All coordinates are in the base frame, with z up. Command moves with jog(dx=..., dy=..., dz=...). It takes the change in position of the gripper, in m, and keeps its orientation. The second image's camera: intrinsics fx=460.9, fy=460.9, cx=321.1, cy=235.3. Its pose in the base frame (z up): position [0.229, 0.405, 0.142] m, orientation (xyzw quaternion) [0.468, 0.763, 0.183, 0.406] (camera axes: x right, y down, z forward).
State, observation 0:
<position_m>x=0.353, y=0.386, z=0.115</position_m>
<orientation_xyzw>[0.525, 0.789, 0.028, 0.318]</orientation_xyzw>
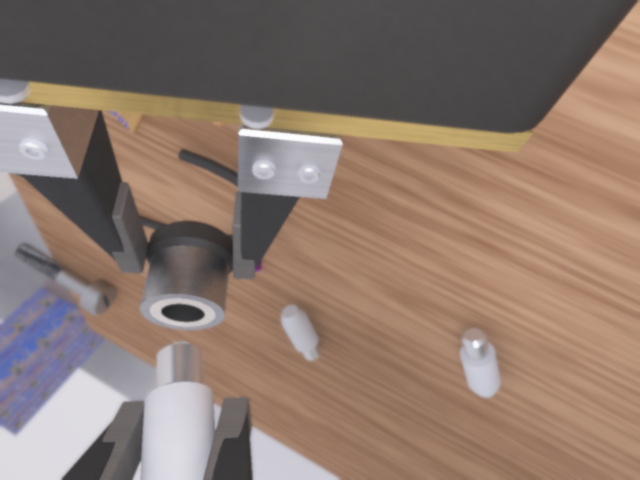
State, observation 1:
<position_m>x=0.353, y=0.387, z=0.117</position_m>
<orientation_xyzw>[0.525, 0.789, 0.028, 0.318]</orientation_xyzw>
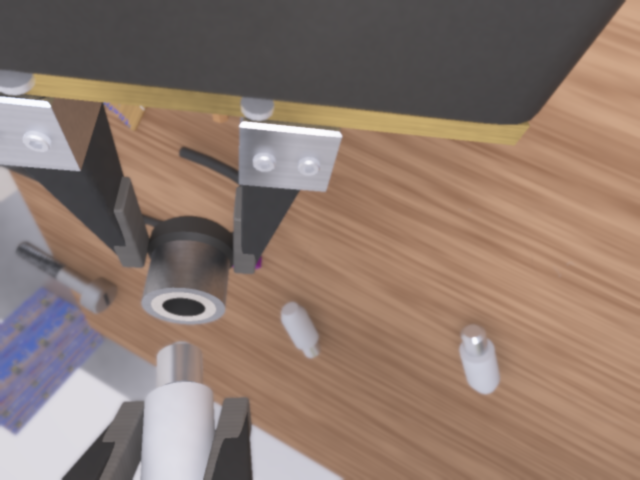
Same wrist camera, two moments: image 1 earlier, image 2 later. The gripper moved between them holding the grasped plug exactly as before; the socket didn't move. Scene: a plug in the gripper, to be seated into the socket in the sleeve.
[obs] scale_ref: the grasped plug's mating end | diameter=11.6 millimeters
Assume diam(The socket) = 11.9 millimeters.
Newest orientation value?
[0.525, 0.789, 0.028, 0.318]
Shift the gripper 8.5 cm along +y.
jog(dx=0.000, dy=0.085, dz=0.000)
